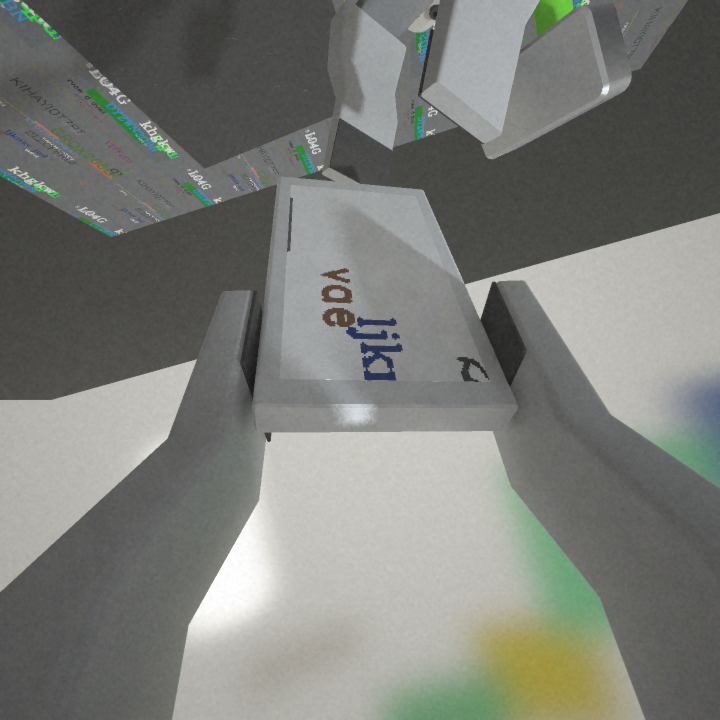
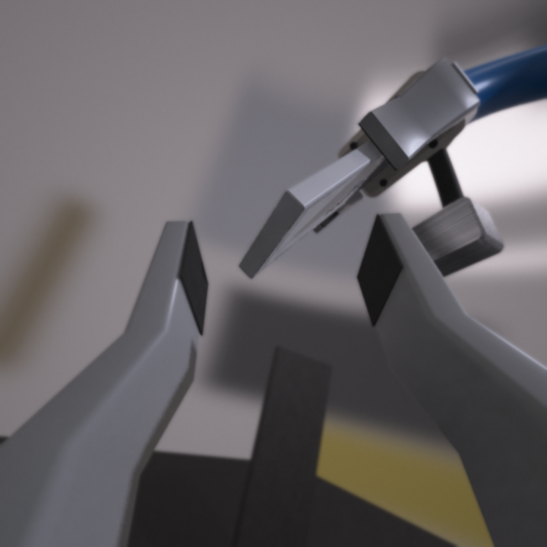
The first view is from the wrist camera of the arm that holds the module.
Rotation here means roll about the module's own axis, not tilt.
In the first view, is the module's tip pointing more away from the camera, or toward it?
Away

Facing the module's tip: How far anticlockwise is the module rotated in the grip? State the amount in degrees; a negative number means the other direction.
7.6
